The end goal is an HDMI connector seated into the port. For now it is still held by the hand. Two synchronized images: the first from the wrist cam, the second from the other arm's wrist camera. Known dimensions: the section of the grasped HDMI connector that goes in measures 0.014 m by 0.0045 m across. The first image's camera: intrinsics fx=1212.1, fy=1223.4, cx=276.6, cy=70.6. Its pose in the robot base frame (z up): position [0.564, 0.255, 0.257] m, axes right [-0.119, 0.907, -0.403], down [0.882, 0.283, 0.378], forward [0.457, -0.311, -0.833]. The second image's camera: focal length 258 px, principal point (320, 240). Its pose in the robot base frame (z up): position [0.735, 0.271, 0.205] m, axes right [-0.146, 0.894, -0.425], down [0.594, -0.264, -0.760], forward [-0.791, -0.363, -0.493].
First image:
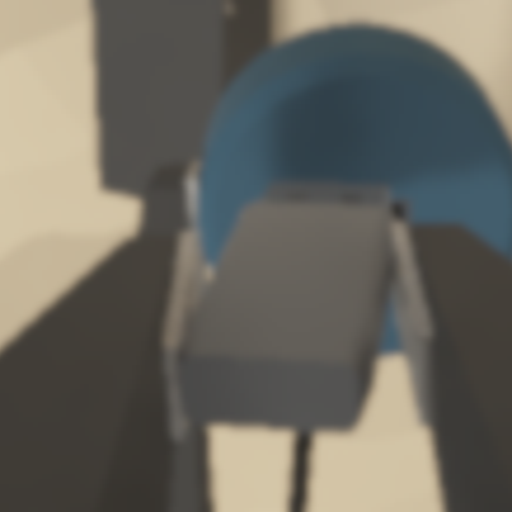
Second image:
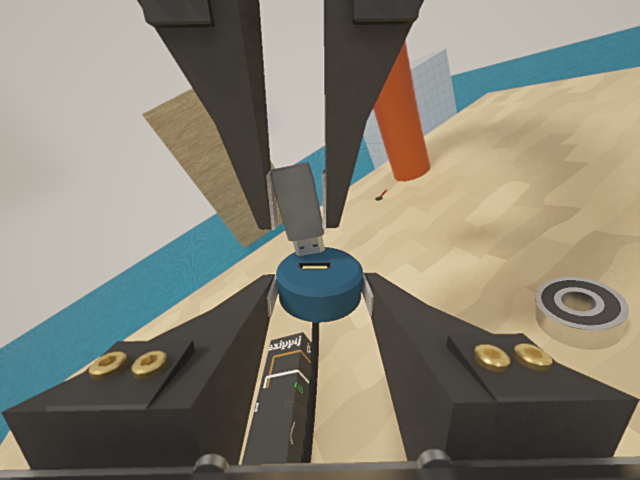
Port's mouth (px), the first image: (345, 225)
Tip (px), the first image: (330, 200)
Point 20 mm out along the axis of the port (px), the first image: (356, 305)
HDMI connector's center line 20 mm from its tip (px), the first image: (304, 281)
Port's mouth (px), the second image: (314, 265)
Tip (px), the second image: (310, 252)
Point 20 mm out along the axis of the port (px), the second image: (313, 226)
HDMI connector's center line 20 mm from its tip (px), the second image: (301, 213)
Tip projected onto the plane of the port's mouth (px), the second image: (310, 260)
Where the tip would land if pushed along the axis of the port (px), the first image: (328, 185)

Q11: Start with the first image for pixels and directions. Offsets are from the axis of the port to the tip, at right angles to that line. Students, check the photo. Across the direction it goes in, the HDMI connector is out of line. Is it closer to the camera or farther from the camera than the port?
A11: Closer

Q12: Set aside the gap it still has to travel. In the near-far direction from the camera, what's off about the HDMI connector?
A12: It's too near the camera.

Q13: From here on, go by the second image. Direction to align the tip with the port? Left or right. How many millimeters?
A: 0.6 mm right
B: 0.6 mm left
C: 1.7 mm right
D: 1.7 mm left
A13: C
